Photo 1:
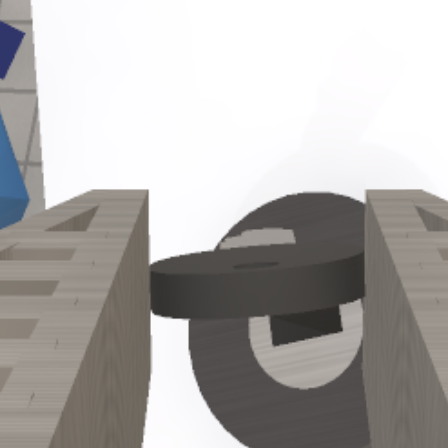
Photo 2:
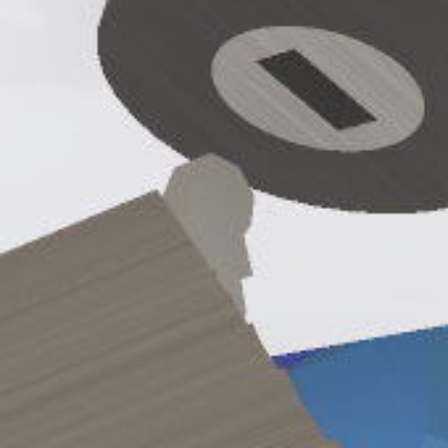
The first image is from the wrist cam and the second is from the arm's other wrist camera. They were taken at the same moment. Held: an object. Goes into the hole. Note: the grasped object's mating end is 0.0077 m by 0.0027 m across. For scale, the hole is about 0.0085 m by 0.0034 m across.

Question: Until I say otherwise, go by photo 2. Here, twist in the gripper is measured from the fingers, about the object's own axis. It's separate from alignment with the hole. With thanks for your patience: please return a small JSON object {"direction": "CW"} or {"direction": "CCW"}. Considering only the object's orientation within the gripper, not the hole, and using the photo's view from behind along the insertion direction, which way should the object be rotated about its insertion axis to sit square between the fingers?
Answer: {"direction": "CW"}

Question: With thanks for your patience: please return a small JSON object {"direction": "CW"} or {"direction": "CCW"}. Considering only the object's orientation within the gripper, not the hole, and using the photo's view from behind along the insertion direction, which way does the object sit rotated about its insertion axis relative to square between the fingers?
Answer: {"direction": "CCW"}

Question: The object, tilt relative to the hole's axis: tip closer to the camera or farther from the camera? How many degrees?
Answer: 31° farther

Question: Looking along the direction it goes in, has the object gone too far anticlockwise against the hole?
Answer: No

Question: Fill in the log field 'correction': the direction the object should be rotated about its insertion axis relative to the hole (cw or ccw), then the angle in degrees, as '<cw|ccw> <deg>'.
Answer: ccw 7

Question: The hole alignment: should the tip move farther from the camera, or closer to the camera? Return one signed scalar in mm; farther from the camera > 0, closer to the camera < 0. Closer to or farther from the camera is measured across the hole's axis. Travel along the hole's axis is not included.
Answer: -8.7

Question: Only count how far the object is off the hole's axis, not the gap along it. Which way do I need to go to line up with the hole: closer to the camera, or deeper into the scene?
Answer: Closer to the camera.

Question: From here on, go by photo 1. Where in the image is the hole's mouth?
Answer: (305, 323)

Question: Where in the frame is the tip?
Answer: (257, 241)

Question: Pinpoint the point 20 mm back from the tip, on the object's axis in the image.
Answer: (257, 264)

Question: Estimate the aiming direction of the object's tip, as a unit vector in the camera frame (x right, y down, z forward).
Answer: [0.00, 0.04, 1.00]

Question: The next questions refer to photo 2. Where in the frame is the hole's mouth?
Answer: (316, 90)

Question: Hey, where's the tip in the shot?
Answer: (228, 188)

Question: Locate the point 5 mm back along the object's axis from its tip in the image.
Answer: (215, 225)

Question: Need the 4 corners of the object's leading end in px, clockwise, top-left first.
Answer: (202, 180), (238, 166), (254, 195), (219, 209)

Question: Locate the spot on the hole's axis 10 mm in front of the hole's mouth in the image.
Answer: (286, 226)

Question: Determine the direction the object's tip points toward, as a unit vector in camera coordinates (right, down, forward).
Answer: [0.24, -0.29, 0.93]

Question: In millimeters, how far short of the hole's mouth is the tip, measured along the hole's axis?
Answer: 3.6 mm

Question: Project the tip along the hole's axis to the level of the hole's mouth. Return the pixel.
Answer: (240, 142)

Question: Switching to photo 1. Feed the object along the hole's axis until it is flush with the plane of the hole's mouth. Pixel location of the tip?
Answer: (271, 247)

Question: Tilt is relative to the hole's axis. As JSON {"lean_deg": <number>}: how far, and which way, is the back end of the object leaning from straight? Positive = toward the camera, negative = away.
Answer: {"lean_deg": 30}

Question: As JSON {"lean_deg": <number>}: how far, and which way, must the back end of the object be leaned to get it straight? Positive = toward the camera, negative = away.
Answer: {"lean_deg": -30}
